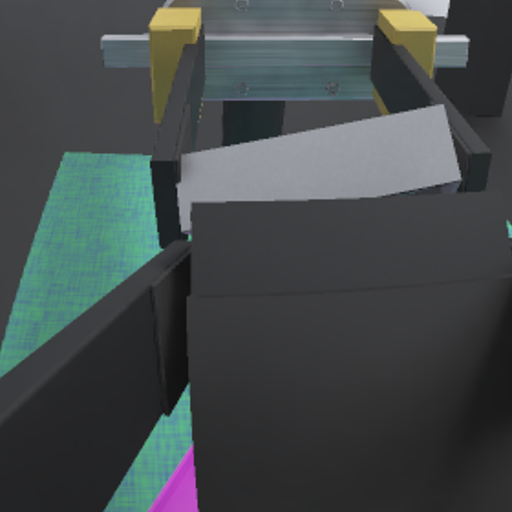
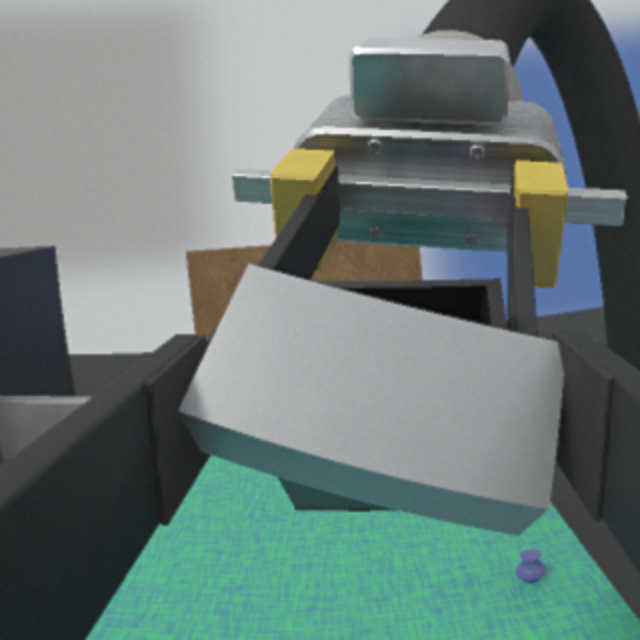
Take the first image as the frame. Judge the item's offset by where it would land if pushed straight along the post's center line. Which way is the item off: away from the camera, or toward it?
away

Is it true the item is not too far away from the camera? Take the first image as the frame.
No

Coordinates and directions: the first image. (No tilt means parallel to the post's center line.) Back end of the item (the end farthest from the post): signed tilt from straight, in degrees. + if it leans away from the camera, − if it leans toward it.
-5°

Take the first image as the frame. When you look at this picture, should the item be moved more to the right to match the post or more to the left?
right

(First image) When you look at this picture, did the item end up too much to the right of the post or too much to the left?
left

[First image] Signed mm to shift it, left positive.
-2.6 mm

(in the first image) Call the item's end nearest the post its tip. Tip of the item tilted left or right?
Right

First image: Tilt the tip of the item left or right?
Left
